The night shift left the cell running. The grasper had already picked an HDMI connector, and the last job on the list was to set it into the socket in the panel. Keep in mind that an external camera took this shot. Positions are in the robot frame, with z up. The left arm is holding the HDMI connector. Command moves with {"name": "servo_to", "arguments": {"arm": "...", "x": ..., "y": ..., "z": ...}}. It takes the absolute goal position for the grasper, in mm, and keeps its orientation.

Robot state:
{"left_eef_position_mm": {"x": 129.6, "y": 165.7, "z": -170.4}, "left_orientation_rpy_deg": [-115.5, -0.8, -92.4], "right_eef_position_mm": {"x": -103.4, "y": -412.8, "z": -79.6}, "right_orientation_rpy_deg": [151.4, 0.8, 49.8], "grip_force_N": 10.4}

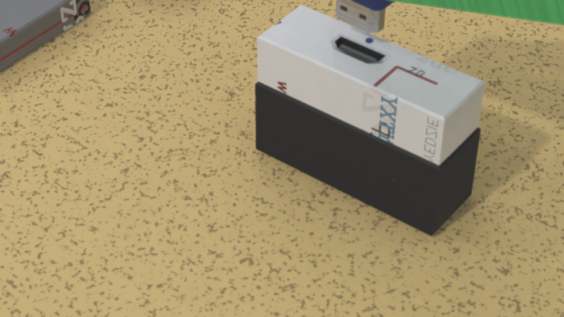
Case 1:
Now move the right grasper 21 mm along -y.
{"name": "servo_to", "arguments": {"arm": "right", "x": -103.4, "y": -433.8, "z": -79.6}}
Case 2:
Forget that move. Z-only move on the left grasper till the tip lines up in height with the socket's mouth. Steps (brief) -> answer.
Now at {"x": 129.6, "y": 165.7, "z": -170.4}
Move by {"x": 0.0, "y": 0.0, "z": -5.9}
x: 129.6 + 0.0 = 129.6
y: 165.7 + 0.0 = 165.7
z: -170.4 - 5.9 = -176.3
Answer: {"name": "servo_to", "arguments": {"arm": "left", "x": 129.6, "y": 165.7, "z": -176.3}}
